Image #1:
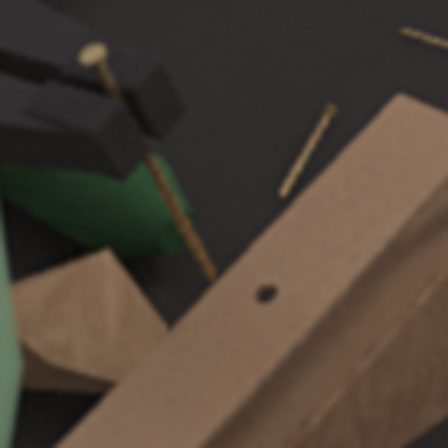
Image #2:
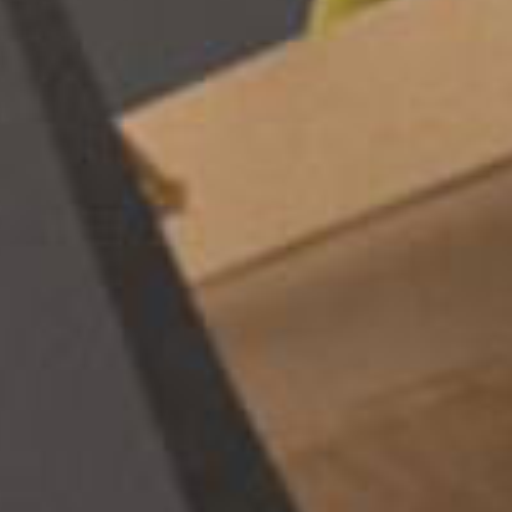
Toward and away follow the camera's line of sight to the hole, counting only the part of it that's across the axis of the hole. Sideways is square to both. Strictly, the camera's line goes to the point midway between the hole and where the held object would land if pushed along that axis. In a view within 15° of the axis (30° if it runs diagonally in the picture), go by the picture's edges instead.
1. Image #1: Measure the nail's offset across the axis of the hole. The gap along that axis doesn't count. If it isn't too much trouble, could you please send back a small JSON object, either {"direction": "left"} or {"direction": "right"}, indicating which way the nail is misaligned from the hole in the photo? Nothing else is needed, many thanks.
{"direction": "left"}
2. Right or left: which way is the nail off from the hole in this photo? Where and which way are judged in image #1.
It's off to the left.
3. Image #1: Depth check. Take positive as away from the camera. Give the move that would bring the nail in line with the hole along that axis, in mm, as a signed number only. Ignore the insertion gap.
-4.8
